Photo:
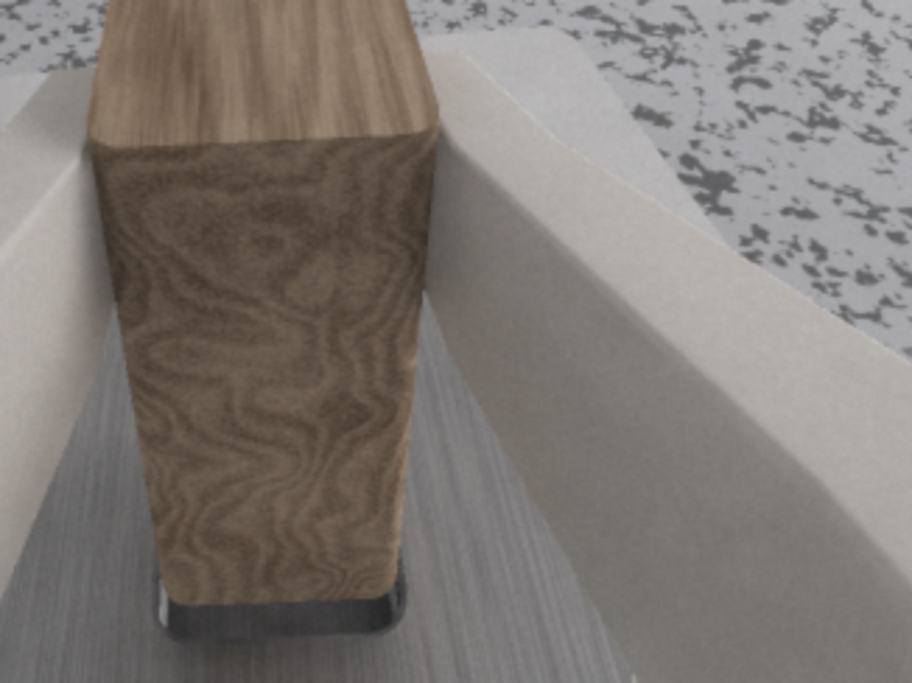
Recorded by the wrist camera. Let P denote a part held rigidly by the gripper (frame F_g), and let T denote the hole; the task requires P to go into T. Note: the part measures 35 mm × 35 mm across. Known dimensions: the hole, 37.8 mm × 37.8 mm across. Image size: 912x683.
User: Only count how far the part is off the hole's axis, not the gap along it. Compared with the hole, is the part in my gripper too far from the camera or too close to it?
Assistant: It's too close to the camera.
